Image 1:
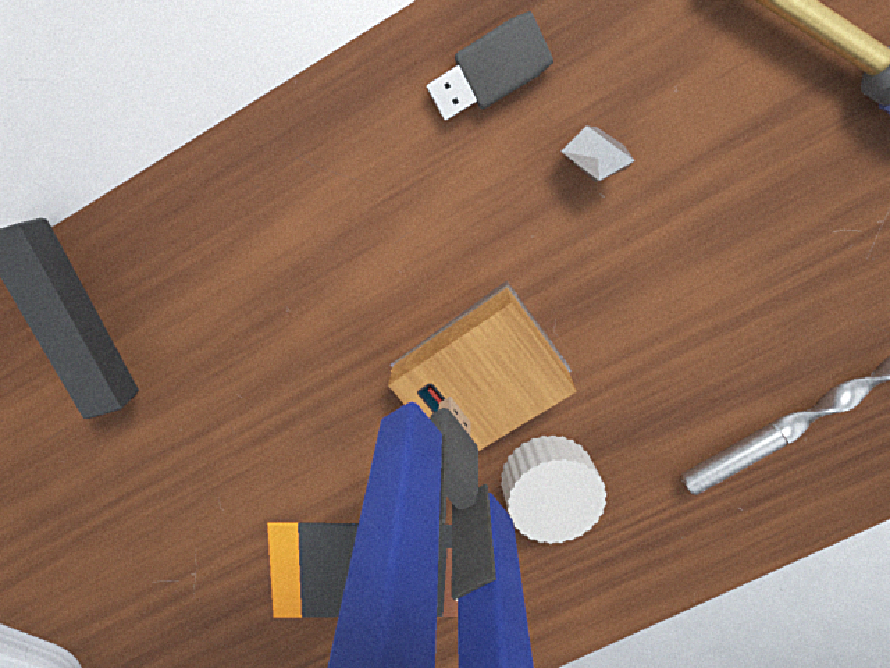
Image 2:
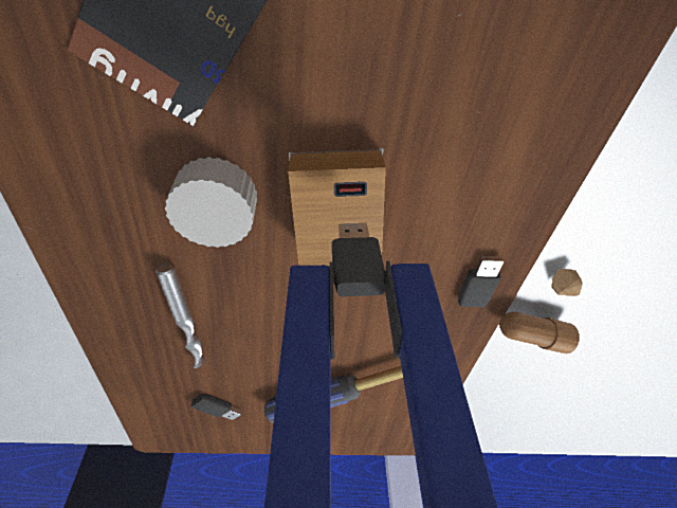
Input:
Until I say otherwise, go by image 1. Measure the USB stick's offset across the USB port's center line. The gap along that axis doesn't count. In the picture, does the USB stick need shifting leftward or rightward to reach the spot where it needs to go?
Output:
It needs shifting leftward.
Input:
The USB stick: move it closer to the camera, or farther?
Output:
Farther
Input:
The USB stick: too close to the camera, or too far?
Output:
Too close
